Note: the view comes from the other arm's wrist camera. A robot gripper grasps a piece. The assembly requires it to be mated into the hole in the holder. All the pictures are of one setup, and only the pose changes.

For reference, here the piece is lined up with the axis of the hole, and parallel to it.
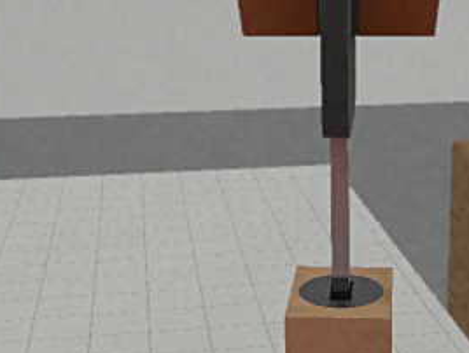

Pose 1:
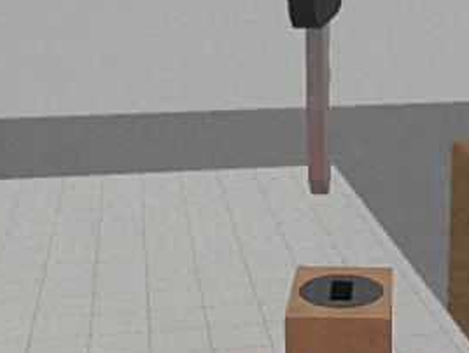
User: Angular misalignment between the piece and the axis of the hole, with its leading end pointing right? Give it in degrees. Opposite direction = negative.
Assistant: 0
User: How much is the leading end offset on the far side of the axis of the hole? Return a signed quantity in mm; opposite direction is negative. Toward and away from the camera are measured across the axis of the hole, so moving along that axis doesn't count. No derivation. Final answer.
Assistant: 3
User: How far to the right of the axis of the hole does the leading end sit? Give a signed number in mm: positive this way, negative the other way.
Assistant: -3
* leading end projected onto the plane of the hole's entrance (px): (321, 283)
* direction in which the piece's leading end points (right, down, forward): [0.01, 0.94, 0.35]

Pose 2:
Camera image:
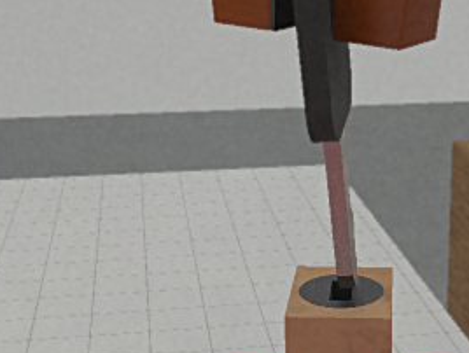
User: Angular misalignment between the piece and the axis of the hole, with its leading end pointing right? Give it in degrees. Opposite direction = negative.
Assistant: 5
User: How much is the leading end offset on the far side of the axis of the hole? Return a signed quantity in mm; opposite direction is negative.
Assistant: 1
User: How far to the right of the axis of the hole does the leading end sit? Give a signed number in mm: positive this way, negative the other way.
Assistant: 1
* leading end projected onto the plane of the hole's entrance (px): (349, 289)
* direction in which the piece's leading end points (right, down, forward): [0.09, 0.92, 0.39]

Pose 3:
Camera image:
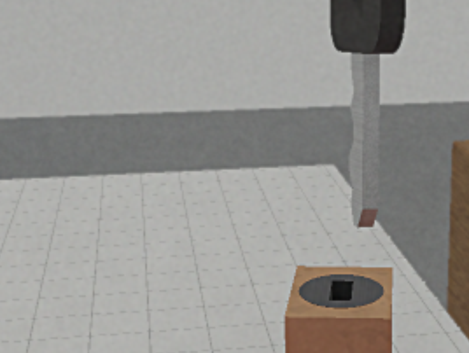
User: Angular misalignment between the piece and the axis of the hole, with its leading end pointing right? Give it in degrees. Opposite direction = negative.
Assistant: 0
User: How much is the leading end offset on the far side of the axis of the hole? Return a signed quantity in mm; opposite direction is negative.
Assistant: 1
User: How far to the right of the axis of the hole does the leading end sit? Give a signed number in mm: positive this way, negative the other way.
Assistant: 3
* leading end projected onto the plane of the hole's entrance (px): (363, 287)
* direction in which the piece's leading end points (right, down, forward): [0.00, 0.98, 0.19]

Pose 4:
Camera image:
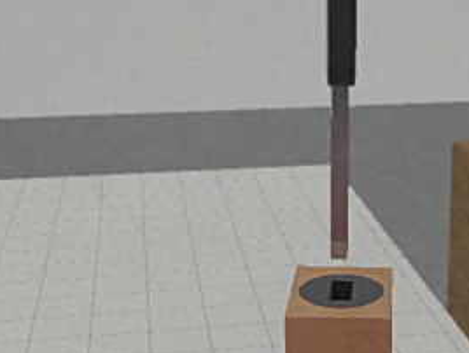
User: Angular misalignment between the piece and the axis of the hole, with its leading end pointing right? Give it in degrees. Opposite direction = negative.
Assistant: -1
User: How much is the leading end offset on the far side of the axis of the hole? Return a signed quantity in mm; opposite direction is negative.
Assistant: -5
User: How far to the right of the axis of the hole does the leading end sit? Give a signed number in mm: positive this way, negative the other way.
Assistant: 0
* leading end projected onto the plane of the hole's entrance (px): (339, 303)
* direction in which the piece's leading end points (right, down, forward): [-0.01, 0.97, 0.25]

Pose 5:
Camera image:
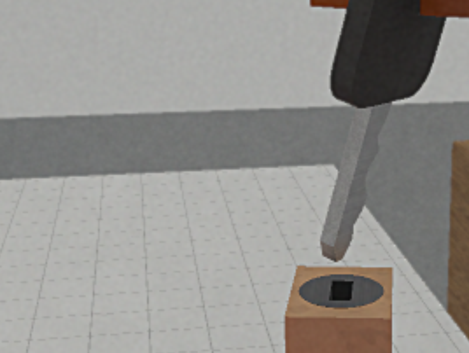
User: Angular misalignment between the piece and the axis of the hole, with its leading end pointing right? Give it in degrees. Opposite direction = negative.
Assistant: -15
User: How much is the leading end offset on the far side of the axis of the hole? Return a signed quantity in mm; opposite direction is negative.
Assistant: 2
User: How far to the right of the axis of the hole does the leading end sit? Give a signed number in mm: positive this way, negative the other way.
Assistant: -1
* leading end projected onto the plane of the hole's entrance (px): (332, 286)
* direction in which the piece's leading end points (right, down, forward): [-0.25, 0.90, 0.37]

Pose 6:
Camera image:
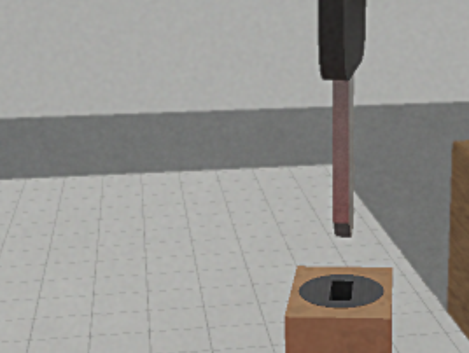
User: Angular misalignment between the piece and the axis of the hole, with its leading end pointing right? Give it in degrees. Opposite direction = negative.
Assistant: 0
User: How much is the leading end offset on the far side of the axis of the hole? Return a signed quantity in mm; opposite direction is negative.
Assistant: 5
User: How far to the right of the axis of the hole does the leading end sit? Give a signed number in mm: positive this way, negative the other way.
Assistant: 0
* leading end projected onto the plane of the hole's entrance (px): (344, 277)
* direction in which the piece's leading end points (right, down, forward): [0.00, 0.94, 0.34]

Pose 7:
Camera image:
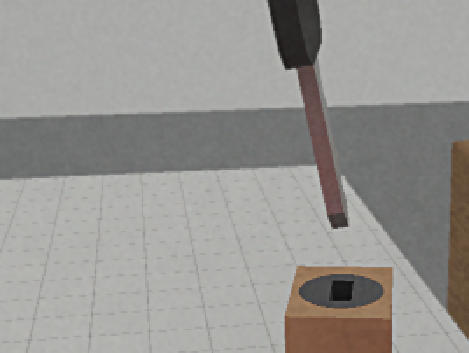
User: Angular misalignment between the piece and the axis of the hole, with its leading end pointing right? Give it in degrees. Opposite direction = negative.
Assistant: 11
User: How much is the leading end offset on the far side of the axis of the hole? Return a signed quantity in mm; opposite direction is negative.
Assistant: -2
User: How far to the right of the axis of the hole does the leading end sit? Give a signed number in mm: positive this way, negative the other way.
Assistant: 0
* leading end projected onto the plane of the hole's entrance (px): (341, 295)
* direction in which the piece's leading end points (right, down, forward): [0.19, 0.92, 0.35]
